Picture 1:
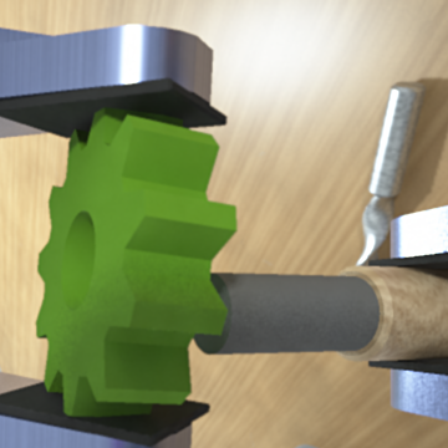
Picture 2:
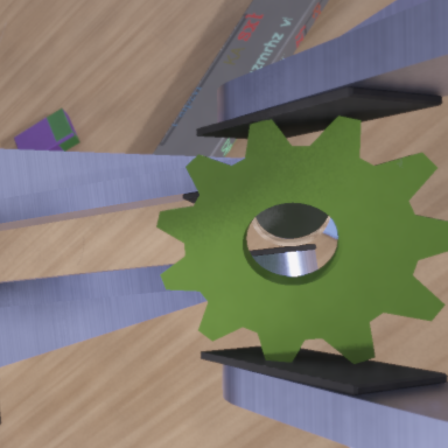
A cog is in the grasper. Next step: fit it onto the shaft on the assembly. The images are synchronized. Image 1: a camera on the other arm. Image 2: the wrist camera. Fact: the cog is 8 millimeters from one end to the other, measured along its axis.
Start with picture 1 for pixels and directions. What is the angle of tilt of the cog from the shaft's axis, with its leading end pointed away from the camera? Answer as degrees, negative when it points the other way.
1.1
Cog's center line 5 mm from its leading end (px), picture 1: (104, 264)
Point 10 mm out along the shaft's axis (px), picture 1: (119, 313)
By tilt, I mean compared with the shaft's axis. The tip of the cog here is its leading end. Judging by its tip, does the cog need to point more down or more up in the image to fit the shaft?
up
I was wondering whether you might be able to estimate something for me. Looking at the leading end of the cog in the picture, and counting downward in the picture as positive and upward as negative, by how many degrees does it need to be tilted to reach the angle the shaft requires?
-5.0°
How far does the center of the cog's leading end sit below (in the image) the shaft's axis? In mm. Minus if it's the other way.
-4.3
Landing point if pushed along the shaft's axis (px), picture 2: (289, 238)
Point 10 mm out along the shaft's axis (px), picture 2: (292, 202)
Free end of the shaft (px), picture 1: (208, 313)
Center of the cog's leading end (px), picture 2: (290, 238)
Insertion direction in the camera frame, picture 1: [0.94, 0.00, 0.34]
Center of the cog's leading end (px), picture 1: (151, 270)
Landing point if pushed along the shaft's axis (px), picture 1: (212, 271)
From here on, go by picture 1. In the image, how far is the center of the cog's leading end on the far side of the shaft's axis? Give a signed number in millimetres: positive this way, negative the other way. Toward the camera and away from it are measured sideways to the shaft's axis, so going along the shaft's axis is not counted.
-0.5
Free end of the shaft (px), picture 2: (291, 206)
